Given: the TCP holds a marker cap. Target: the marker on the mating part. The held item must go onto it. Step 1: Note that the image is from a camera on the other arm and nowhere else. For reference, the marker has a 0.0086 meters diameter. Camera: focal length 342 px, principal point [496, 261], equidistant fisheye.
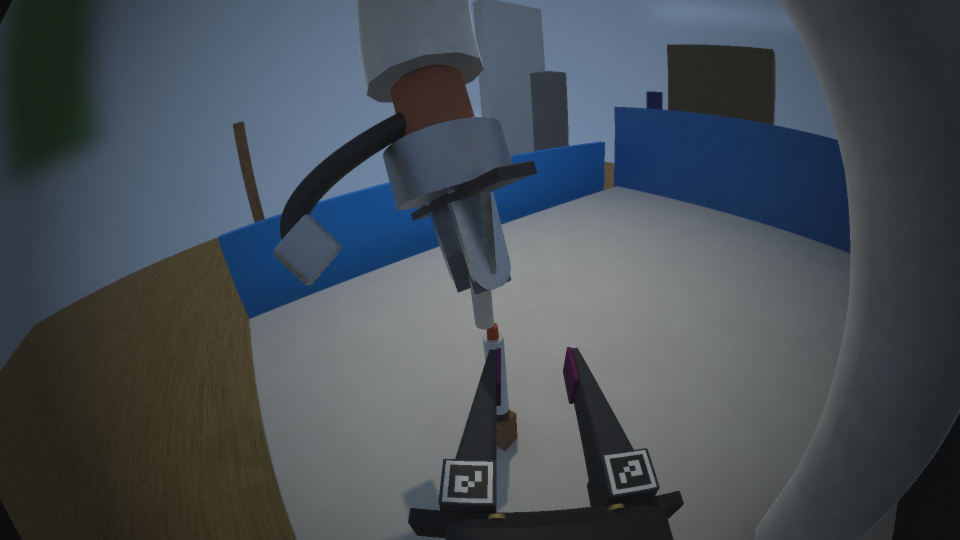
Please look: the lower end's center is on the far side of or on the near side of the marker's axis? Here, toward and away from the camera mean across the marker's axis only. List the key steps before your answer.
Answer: Lower end at [484, 323], marker at [491, 318]
Gap along the axis ≈ 2.7 mm
Pushed straight on, it lands at [485, 326]
Its miss has a component of 8.0 px to the near side
Scale that way ≈ 0.89 px/mm
Offset = 8.0 / 0.89 = 9.0 mm
Answer: Near side
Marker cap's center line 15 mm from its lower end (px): [482, 305]
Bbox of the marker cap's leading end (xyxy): [475, 317, 494, 329]
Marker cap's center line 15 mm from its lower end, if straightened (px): [482, 304]
